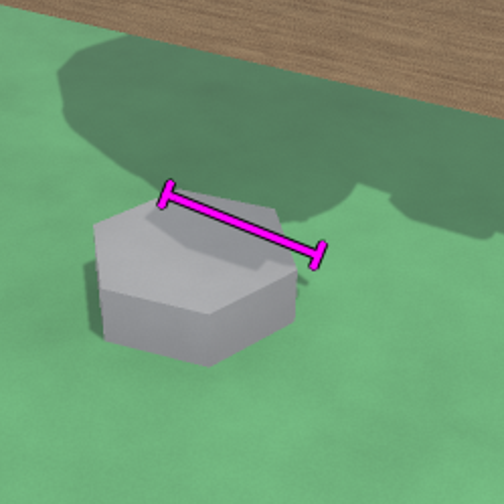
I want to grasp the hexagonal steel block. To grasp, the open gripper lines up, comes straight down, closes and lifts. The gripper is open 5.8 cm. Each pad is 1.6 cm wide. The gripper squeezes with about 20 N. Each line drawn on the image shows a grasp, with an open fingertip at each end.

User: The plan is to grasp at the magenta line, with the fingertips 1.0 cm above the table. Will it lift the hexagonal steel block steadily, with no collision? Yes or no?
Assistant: No
